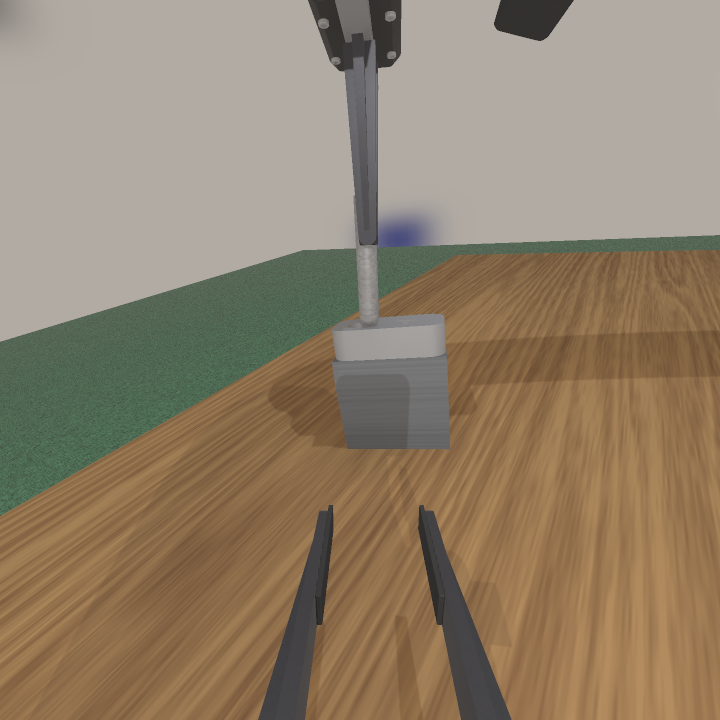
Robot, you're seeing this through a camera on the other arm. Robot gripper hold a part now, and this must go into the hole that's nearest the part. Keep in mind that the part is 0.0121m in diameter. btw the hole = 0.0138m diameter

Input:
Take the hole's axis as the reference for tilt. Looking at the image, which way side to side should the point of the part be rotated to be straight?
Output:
Right
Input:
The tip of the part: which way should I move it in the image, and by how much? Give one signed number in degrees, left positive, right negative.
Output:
-4°
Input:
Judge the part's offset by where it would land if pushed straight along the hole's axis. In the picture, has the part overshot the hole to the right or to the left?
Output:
It has overshot to the right.
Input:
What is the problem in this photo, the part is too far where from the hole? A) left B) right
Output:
B
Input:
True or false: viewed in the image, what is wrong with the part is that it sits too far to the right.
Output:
True
